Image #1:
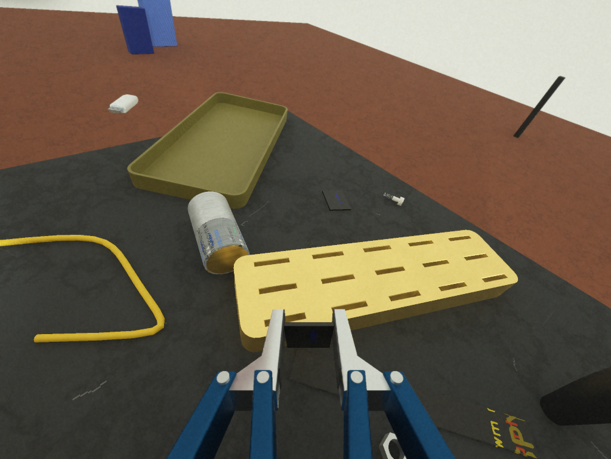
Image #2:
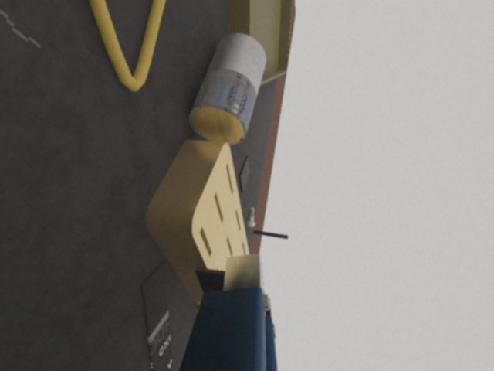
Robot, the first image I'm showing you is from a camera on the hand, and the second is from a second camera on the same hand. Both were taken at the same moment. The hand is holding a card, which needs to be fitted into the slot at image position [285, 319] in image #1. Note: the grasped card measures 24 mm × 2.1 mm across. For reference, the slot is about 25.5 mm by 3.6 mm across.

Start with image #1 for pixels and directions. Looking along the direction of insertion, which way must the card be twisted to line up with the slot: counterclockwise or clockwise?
counterclockwise
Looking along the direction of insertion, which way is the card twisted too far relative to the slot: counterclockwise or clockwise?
clockwise
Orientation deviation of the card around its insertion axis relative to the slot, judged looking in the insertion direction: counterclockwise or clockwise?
clockwise
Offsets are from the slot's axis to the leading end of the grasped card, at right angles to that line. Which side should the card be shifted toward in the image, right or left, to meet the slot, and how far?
Left, 17.5 mm
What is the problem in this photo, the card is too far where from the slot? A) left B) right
B
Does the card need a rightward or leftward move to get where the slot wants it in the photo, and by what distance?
Leftward, 17.5 mm
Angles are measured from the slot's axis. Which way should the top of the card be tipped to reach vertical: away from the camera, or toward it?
away
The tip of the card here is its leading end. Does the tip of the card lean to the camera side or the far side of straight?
It leans to the far side, by 6°.
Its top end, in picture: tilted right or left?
left
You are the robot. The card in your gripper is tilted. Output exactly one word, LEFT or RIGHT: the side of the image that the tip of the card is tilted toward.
RIGHT
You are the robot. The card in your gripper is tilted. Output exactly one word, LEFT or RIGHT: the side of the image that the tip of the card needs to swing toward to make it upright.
LEFT
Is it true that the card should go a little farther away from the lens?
Yes
